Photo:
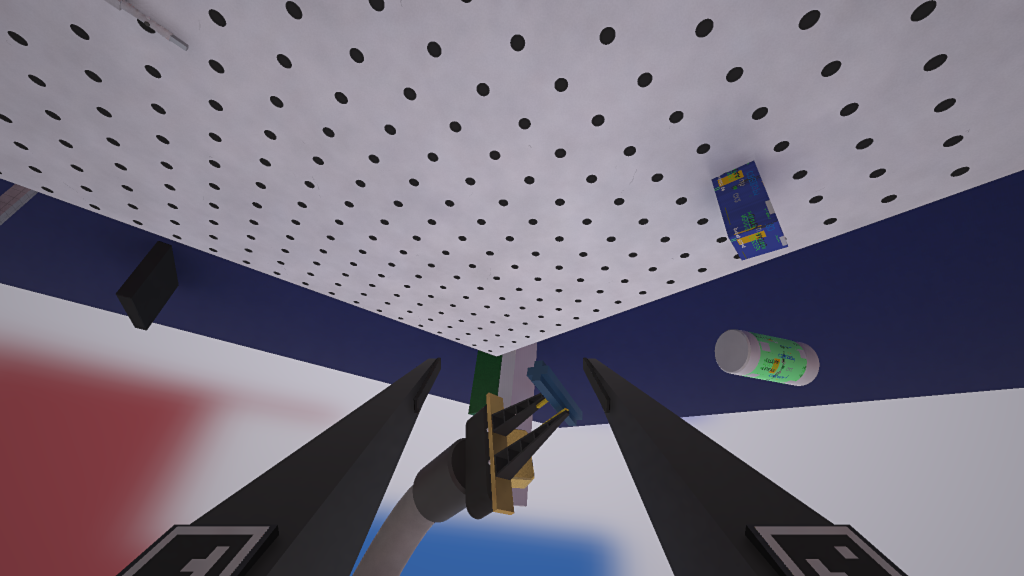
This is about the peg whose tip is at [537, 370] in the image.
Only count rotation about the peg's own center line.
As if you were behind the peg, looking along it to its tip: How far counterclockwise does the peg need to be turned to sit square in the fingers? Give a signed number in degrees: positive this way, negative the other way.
-18
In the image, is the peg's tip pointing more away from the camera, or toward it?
toward
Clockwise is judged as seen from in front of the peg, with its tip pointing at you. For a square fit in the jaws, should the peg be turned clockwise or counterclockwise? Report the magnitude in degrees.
counterclockwise, 18 deg
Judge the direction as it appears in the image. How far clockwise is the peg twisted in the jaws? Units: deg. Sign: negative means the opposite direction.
+18
